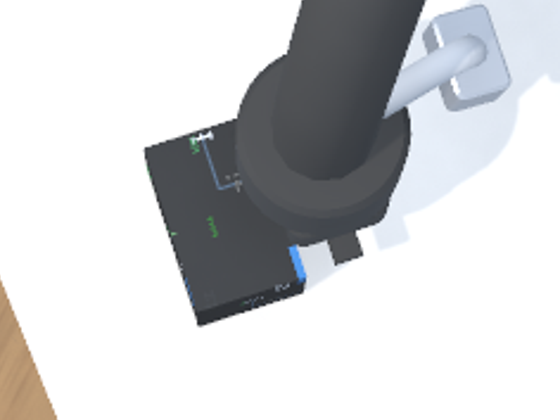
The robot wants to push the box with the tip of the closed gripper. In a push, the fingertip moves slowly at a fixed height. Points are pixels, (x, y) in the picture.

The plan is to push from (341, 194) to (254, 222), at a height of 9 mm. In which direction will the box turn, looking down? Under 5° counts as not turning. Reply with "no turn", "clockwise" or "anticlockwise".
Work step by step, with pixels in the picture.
In the picture, it goes mostly left.
The center of mass is at (224, 222). Projected to the push's height, it's at (225, 228).
The push's line passes through the center of mass.
Pushing left, through the center of mass, slides it with almost no turn.
Answer: no turn
